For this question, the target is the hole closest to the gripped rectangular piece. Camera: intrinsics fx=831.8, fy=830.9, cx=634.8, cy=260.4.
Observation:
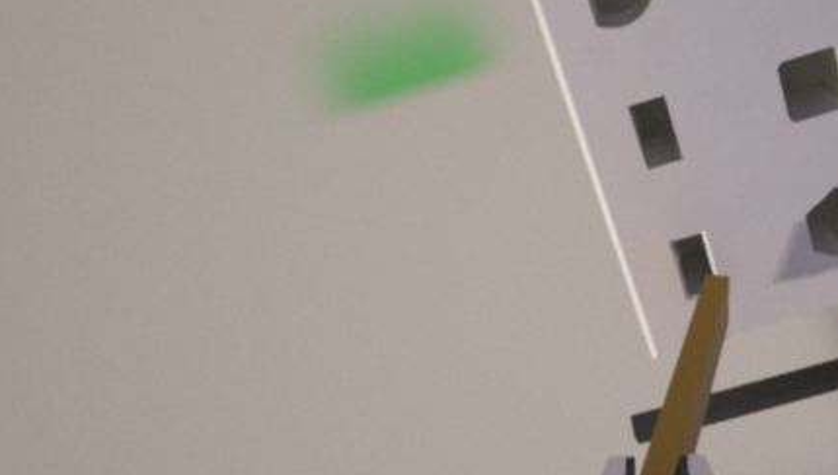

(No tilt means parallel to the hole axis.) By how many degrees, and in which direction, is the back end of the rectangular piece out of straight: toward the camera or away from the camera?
3°, away from the camera
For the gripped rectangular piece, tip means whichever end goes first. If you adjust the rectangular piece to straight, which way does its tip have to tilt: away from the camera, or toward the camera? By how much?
Away from the camera, 3 degrees
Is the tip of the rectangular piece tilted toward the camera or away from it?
toward
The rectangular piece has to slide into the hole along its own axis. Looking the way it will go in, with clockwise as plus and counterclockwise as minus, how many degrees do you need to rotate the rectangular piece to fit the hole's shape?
-16°
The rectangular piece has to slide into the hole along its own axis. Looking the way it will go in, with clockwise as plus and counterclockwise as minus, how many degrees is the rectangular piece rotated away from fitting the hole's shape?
+16°
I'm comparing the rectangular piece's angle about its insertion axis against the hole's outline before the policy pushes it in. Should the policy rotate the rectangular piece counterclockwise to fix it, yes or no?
Yes.
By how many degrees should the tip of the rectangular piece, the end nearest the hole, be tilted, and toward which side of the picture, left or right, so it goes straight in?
17° to the left
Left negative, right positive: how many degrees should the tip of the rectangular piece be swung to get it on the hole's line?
-17°
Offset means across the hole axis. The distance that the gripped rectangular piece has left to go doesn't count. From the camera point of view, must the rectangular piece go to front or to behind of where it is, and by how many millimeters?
To front, 6.3 mm
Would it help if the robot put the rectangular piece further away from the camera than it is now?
No
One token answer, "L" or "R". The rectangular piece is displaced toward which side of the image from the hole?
R
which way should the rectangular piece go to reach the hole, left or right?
left
